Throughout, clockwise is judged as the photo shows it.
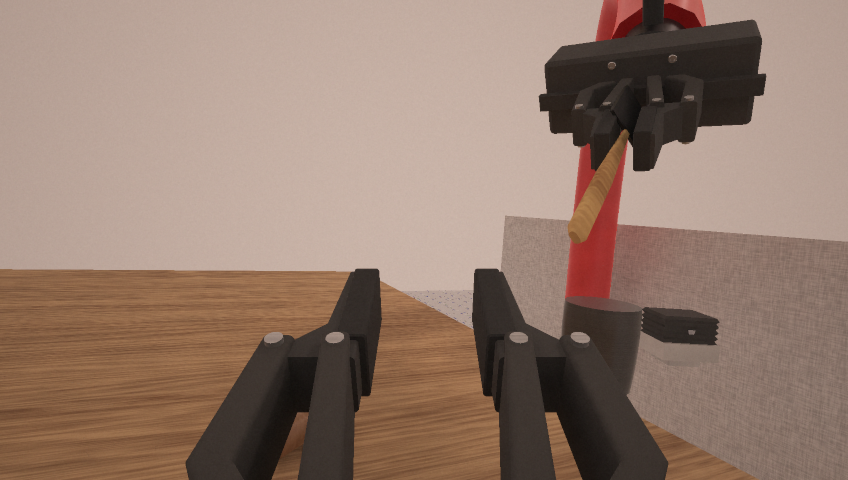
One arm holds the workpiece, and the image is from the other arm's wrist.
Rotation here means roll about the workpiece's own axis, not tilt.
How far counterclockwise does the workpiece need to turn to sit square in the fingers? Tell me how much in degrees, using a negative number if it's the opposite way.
-28.1

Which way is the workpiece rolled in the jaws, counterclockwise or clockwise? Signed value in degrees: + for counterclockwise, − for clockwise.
28.1
